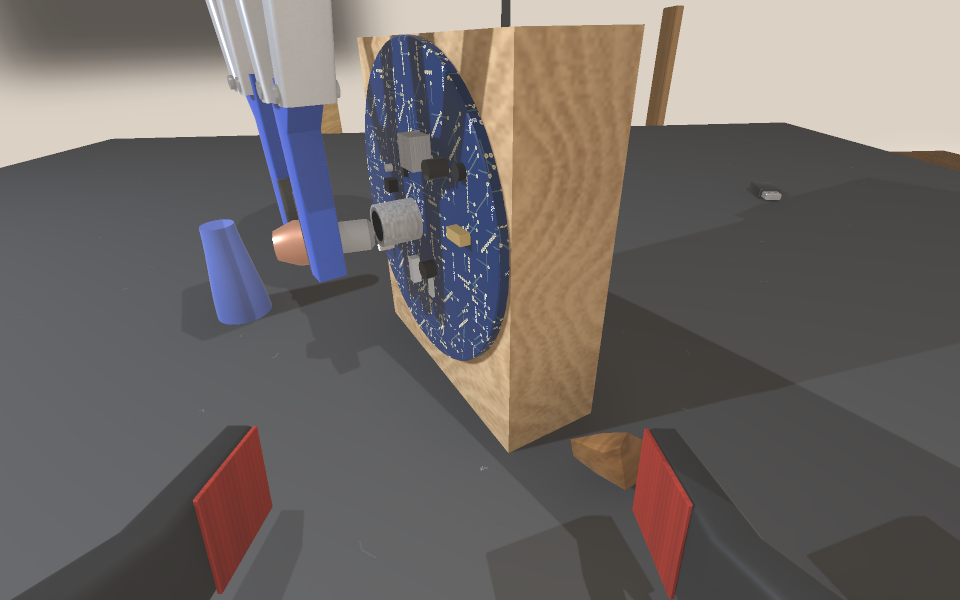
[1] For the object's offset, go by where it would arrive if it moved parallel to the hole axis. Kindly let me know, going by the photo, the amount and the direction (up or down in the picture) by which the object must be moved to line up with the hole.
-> Up, 2.4 mm
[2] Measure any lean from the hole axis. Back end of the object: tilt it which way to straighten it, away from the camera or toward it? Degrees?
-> Toward the camera, 12°
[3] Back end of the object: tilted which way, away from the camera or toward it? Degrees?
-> Away from the camera, 12°
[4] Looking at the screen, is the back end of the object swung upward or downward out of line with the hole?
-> upward
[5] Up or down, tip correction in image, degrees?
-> Up 5°
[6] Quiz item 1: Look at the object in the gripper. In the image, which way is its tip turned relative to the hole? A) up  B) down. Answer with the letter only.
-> B
